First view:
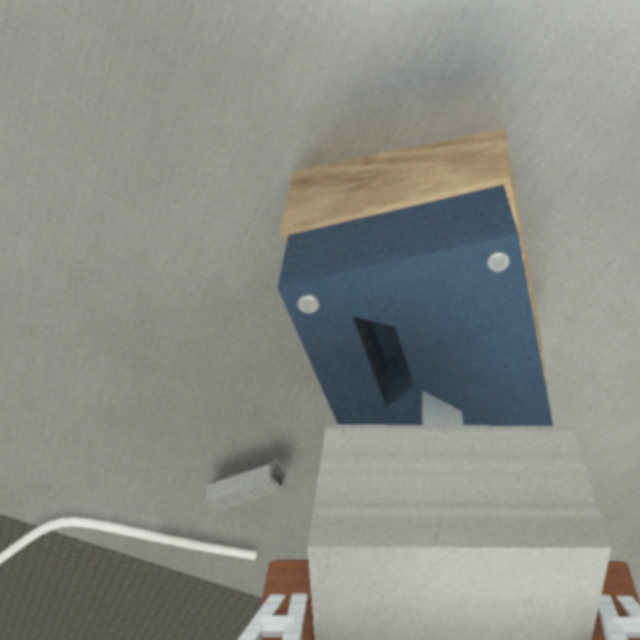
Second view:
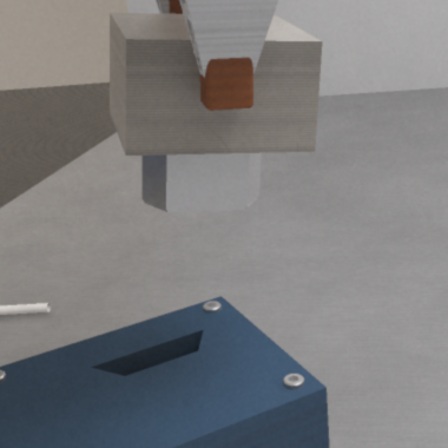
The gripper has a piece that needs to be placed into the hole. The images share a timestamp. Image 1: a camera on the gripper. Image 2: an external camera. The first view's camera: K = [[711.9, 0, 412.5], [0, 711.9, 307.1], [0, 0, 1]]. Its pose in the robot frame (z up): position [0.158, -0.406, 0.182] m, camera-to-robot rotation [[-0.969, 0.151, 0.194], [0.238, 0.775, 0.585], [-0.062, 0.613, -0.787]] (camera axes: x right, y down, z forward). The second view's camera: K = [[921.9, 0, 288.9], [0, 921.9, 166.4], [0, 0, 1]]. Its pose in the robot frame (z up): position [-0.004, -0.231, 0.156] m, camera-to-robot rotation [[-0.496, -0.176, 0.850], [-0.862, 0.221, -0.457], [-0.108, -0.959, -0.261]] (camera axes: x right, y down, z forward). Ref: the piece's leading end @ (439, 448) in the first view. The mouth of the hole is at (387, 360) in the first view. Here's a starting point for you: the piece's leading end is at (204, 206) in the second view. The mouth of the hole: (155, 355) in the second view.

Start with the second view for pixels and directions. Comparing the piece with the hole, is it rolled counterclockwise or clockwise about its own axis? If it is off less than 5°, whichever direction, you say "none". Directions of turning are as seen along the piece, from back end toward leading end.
clockwise
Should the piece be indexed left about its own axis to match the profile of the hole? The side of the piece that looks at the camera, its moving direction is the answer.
no
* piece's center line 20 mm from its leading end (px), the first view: (445, 531)
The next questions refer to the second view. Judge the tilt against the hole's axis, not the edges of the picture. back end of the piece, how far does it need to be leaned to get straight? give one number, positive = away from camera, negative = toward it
-2.4°
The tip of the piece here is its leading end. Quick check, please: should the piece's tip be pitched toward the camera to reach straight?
No
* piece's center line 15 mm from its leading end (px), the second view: (206, 142)
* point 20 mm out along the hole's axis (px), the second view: (146, 283)
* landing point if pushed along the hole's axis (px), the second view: (219, 363)
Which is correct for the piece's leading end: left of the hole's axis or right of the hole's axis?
right
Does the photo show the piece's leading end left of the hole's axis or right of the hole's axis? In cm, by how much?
1.5 cm right
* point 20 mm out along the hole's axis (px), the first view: (388, 420)
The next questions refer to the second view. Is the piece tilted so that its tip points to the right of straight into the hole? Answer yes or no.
no
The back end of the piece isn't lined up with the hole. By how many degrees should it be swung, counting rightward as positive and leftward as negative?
-7.0°
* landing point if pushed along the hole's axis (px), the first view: (428, 313)
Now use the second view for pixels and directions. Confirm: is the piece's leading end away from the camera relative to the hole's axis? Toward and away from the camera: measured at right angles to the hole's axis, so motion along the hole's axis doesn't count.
no
